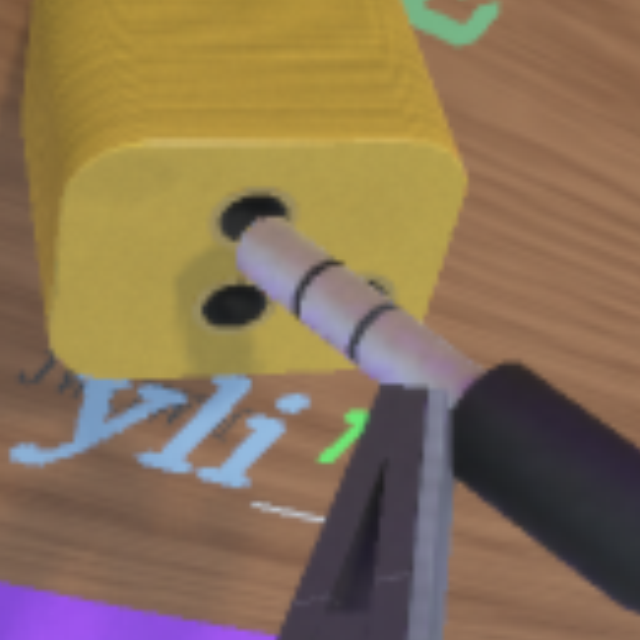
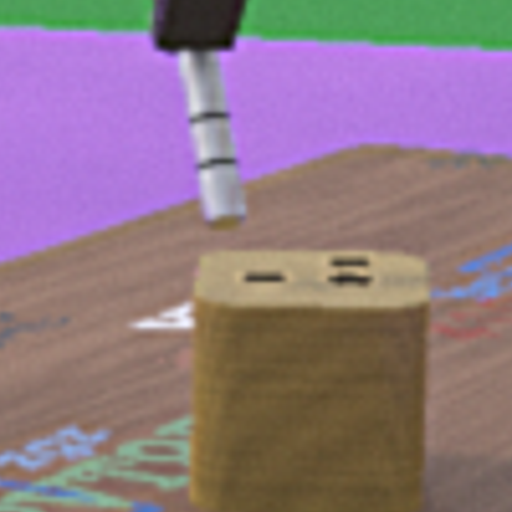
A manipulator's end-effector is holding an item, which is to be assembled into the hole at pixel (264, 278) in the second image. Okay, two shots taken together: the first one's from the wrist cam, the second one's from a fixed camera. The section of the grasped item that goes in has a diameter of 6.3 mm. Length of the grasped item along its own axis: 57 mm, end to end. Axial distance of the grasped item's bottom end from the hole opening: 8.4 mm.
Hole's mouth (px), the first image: (253, 218)
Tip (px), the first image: (256, 240)
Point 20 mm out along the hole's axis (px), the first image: (294, 377)
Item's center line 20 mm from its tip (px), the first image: (402, 355)
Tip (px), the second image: (226, 226)
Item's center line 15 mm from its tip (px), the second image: (211, 134)
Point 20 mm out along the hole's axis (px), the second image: (267, 149)
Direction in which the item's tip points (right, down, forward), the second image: [0.13, 0.96, -0.23]
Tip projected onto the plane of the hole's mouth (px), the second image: (225, 280)
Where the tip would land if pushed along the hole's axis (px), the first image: (240, 176)
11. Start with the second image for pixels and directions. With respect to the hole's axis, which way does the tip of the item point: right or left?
Right
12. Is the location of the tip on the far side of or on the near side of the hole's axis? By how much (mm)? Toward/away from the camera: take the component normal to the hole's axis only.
2.1 mm to the near side
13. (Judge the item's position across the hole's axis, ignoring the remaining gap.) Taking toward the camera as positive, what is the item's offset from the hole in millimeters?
2.1 mm
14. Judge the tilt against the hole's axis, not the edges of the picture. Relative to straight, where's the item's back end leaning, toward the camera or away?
It's leaning away from the camera.
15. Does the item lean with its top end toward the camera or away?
away
